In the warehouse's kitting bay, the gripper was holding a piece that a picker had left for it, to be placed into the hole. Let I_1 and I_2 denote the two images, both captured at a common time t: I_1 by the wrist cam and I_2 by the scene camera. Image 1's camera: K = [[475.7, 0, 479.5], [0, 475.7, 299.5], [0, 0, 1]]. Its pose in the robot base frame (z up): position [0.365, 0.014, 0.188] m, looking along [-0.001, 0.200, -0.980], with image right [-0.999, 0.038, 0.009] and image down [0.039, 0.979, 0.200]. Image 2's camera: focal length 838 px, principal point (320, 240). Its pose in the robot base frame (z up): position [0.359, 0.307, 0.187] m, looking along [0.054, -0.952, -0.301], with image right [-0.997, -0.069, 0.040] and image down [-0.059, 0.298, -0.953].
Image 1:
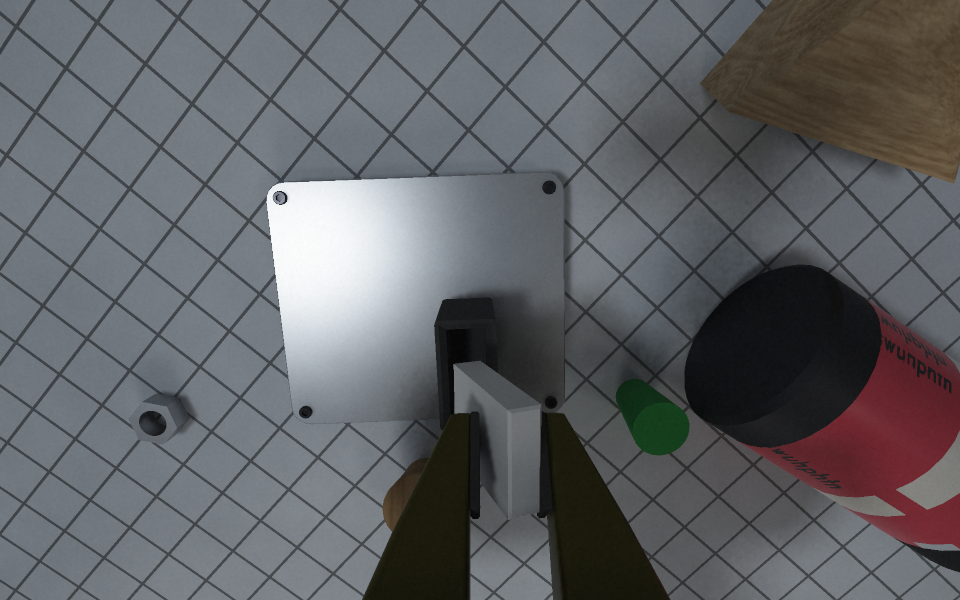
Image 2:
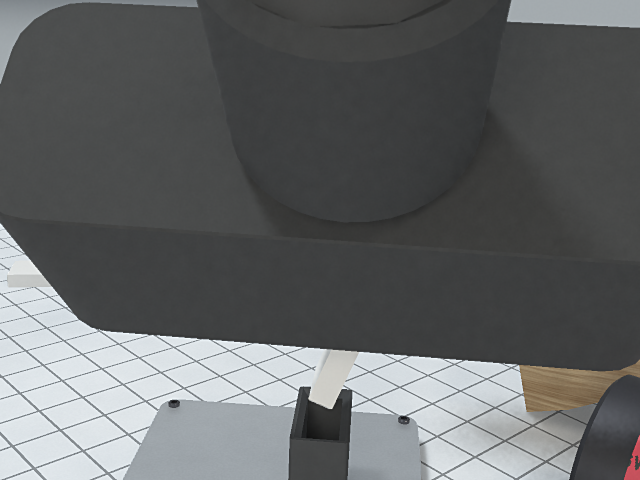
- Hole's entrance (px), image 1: (467, 376)
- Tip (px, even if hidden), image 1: (467, 403)
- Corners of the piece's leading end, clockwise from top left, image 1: (455, 365), (477, 362), (478, 440), (456, 444)
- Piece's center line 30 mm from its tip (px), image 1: (512, 450)
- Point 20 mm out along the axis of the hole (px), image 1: (466, 403)
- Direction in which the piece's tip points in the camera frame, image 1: [-0.36, -0.14, 0.92]
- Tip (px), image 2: (323, 388)
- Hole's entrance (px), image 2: (322, 412)
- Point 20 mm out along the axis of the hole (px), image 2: (325, 356)
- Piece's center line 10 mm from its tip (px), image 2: (335, 361)
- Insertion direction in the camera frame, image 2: [-0.04, 0.95, 0.30]
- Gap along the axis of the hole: 0.0109 m
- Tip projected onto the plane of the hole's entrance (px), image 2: (321, 419)
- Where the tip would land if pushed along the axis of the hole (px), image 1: (467, 389)
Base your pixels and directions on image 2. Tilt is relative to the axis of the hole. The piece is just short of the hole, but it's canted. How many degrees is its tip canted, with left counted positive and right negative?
+21°
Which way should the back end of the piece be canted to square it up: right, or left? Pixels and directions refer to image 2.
It should be canted left.
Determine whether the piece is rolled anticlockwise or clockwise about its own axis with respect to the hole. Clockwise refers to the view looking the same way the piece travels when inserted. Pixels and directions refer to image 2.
Clockwise
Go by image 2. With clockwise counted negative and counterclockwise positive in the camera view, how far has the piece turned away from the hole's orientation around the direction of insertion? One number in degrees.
-2°
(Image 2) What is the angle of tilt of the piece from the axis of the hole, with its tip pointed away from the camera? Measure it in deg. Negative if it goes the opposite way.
-1
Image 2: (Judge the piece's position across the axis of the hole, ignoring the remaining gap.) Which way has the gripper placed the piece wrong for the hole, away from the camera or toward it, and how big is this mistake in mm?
Toward the camera, 4.1 mm.
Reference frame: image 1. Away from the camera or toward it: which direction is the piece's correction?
Toward the camera.
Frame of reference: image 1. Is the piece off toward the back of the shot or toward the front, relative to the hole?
Toward the back
